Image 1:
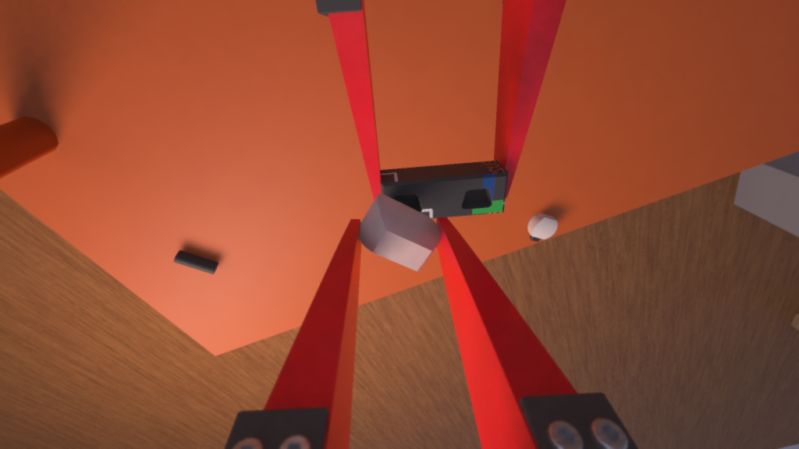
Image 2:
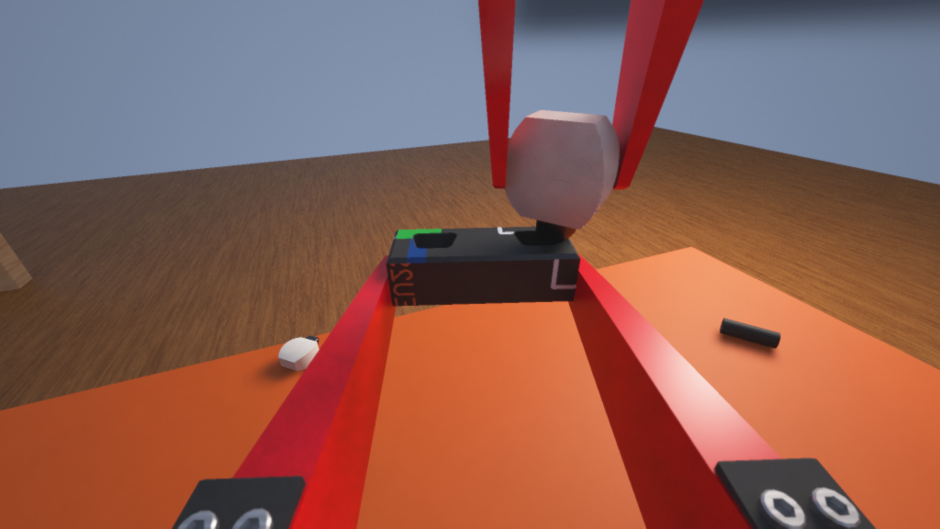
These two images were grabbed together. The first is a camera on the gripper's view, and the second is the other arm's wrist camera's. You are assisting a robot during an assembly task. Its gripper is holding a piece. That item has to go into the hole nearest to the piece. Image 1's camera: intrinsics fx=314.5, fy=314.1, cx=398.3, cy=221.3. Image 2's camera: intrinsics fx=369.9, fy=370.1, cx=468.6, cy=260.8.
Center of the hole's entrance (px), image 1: (406, 204)
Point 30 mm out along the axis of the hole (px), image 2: (544, 159)
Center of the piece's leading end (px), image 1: (395, 206)
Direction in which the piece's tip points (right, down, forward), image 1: [-0.07, -0.49, 0.87]
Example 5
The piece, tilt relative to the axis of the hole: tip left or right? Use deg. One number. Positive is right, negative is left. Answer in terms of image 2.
1
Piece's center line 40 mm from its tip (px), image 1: (401, 247)
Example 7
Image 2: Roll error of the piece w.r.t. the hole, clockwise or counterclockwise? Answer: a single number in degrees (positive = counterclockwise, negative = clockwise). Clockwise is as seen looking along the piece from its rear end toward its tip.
-34
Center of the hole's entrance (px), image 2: (537, 237)
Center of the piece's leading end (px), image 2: (552, 236)
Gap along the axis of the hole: 0.5 mm
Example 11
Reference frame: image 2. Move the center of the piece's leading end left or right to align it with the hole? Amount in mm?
Left, 5.7 mm
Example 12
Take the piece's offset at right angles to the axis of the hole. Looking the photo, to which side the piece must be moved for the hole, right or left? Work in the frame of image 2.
Left
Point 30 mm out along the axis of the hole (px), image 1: (411, 234)
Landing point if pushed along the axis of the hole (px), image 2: (552, 237)
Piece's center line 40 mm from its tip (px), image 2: (564, 127)
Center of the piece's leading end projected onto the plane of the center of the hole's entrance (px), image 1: (395, 205)
